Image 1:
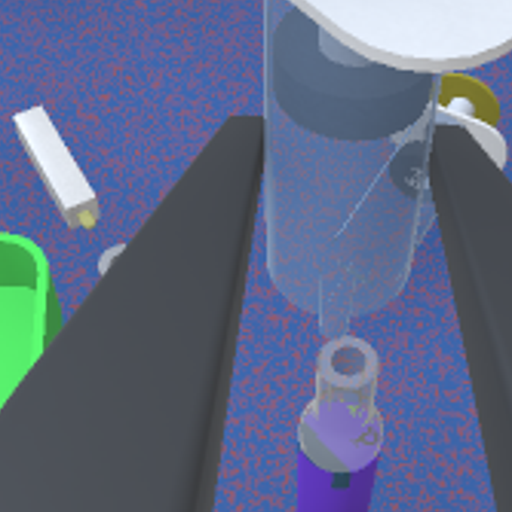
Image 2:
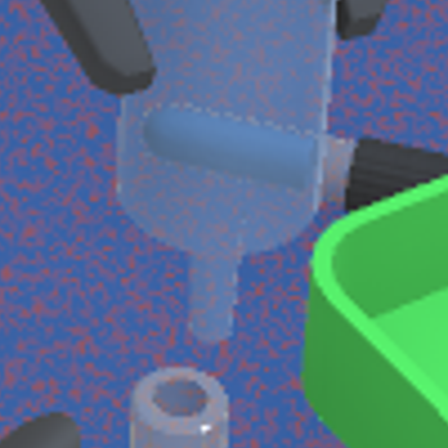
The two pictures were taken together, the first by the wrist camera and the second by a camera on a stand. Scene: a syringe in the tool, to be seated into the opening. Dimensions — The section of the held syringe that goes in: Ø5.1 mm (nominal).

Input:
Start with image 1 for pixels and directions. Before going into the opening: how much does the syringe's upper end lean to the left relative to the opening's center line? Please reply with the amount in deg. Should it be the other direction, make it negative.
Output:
0.1
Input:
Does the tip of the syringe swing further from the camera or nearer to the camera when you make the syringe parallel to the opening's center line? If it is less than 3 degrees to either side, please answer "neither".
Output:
neither
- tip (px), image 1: x=333, y=328
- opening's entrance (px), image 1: x=348, y=360
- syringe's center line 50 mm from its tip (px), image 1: x=352, y=76
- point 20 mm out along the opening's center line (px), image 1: x=356, y=285
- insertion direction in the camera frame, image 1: [-0.06, 0.77, 0.64]
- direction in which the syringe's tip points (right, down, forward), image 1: [-0.05, 0.76, 0.65]
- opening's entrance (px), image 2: x=180, y=397
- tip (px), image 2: x=210, y=328
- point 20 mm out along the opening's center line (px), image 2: x=189, y=244
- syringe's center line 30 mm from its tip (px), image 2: x=224, y=82
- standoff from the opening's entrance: 9 mm
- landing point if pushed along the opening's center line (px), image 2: x=205, y=392
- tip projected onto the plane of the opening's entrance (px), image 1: x=331, y=358
